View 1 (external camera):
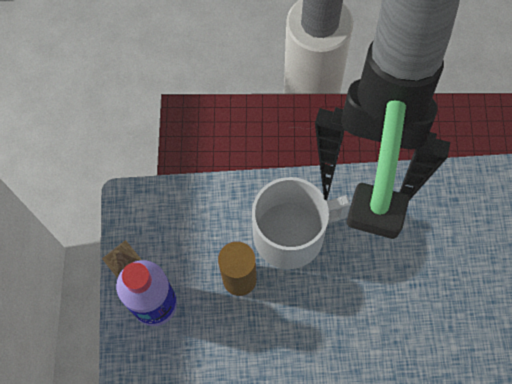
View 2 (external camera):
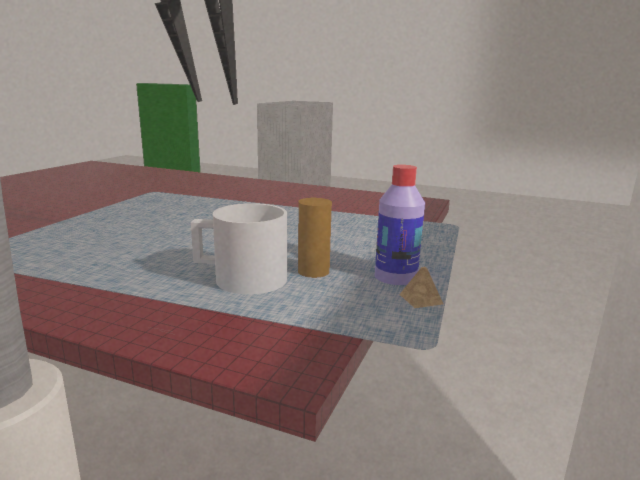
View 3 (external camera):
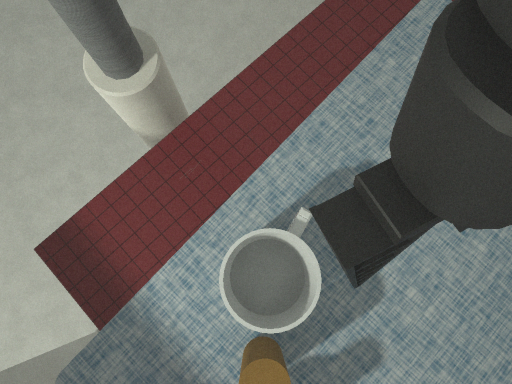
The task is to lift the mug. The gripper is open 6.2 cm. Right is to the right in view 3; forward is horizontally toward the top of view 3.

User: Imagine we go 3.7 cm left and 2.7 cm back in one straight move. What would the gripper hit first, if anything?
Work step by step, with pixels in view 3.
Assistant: Path of the gripper's tip: (407, 254) to (340, 306)
Height above the table: 20.7 cm to 20.7 cm
Nothing is in the way.
Answer: Nothing
